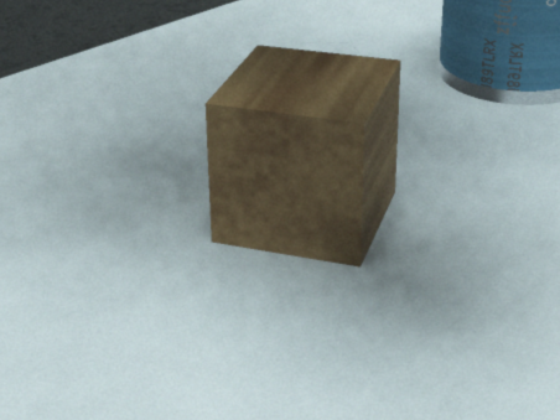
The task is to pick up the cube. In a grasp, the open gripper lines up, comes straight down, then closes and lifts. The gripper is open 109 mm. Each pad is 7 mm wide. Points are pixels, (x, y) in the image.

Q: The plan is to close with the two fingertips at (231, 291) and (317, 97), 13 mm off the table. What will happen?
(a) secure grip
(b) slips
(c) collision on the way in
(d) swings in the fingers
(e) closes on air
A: a
